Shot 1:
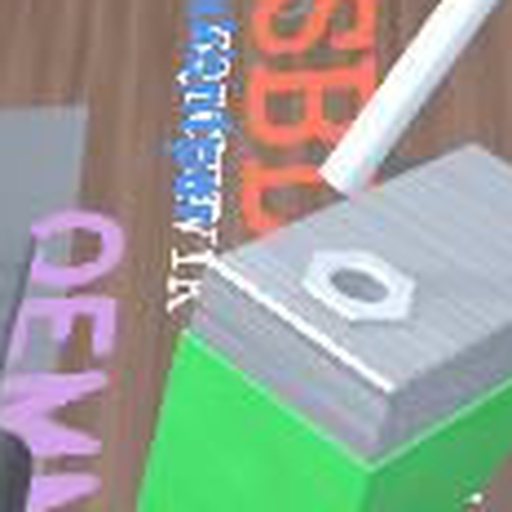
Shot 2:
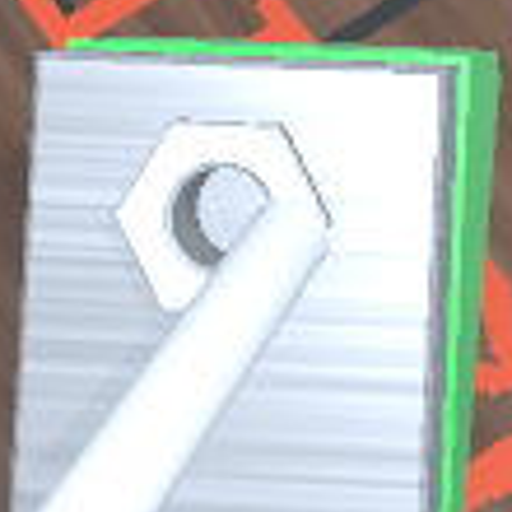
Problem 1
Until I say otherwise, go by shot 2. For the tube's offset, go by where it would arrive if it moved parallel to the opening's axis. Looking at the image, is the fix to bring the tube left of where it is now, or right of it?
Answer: The fix is to bring it left.
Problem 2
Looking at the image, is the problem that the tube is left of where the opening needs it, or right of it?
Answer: It's right of it.
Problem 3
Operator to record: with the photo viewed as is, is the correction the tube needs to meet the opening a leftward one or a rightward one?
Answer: Leftward
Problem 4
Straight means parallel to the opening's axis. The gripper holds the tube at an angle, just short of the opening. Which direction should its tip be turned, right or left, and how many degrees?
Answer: Left, 10 degrees
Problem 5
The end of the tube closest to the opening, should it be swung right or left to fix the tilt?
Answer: It should be swung left.
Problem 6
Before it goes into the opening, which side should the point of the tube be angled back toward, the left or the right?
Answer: It should be angled back toward the left.
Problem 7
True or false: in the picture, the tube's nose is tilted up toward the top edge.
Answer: True
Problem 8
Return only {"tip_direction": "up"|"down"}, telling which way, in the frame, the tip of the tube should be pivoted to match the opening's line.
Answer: {"tip_direction": "down"}
